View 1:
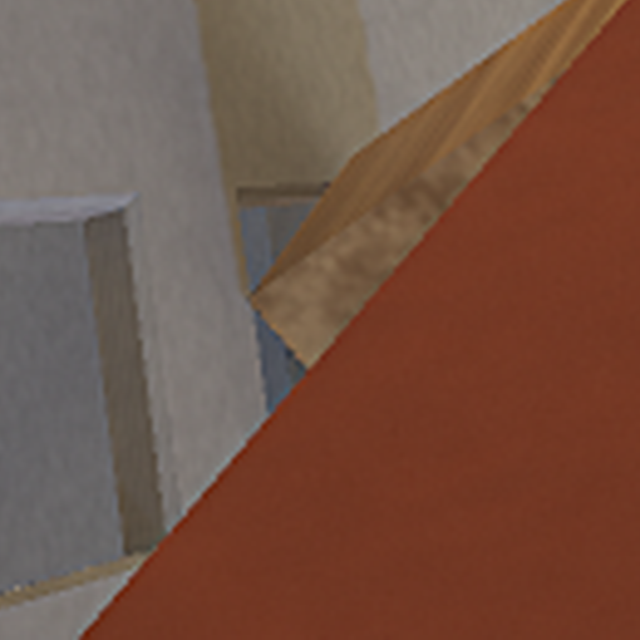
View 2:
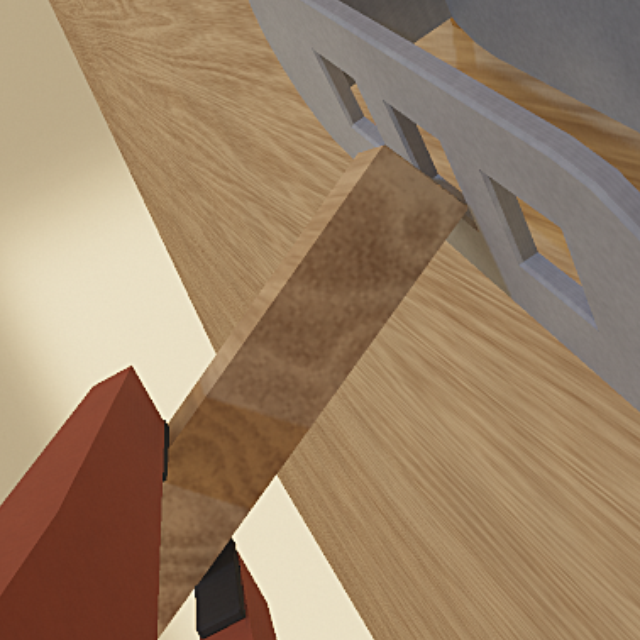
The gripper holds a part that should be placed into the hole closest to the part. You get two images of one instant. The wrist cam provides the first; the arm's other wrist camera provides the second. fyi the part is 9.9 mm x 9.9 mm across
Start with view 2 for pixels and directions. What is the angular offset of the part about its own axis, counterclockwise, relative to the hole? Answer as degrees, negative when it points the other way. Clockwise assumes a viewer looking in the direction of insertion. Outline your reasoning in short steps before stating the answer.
Across its tip, its midline runs from [371, 147] to [452, 207]
Matched to the hole, that would run from [381, 149] to [439, 204]
So it's rolled about 28° counterclockwise
Answer: 28
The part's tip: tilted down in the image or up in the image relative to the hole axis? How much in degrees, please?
21 degrees up
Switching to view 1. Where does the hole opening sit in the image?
[332, 340]
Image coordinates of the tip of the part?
[384, 326]
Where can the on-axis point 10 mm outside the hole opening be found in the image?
[584, 270]
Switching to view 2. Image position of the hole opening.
[430, 165]
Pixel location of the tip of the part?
[411, 177]
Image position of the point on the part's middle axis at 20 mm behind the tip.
[291, 346]
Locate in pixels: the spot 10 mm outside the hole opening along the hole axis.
[342, 224]
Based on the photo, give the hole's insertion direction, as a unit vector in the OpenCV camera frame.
[0.83, -0.56, -0.10]
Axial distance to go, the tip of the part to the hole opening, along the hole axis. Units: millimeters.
2.1 mm
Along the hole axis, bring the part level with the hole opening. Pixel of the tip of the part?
[430, 165]
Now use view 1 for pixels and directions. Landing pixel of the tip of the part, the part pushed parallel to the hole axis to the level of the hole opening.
[332, 340]
